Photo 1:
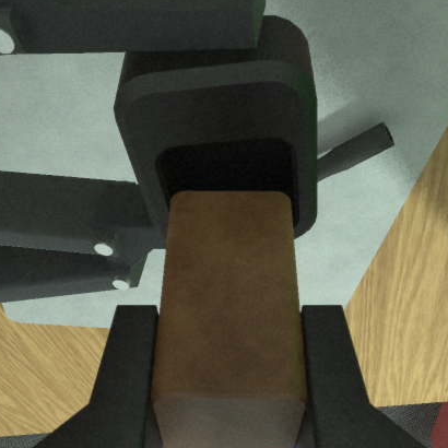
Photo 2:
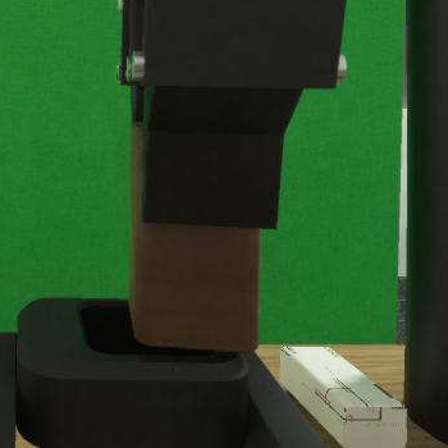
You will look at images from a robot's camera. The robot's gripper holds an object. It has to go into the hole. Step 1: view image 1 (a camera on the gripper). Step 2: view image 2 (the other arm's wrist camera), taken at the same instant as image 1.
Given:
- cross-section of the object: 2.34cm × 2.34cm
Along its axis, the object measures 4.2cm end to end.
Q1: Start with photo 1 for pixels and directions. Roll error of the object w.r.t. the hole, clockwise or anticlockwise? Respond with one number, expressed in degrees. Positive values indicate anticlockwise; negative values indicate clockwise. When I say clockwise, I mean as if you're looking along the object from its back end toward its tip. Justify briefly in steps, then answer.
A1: Across its tip, its midline runs from (176, 229) to (284, 230)
Matched to the hole, that would run from (177, 234) to (284, 225)
So it's rolled about 7° clockwise
Answer: -7

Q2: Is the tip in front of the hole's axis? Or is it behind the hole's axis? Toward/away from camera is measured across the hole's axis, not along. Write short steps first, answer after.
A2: Photo 1: tip at (230, 230), hole at (230, 194)
Photo 2: tip at (187, 324), hole at (141, 325)
Let g be the gap along the axis, d the offset away from photo 1's camera, and s the offset to the right in photo 1
s ≈ 0.0 mm
In photo 1 it looks 7.4 mm out along the axis: 0.71 g + 0.7 d = 7.4
In photo 2 it looks 9.6 mm across the axis (right is positive): 1.0 d - 0.09 s = 9.6
Solving: g = 1.0 mm, d = 9.6 mm
Answer: behind

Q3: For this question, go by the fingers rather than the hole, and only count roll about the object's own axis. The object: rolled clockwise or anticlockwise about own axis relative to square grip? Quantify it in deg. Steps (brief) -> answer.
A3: Across its tip, its midline runs from (176, 229) to (284, 230)
Square in the fingers, that would run from (176, 229) to (284, 230)
So it's rolled about 0°
Answer: 0°

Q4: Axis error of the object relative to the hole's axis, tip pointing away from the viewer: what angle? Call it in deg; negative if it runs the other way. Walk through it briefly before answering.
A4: If it were straight, the object would be seen about 49° from end-on
It's seen about 48° from end-on
Its back end leans 49 - 48 = 1° toward the viewer, so its tip points away from the viewer
Answer: 1
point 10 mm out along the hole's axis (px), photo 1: (230, 233)
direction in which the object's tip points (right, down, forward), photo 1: [0.01, -0.79, 0.62]
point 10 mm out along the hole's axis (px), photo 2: (142, 279)
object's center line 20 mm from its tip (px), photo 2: (189, 230)
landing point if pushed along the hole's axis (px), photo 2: (187, 328)
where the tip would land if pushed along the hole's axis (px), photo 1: (230, 226)
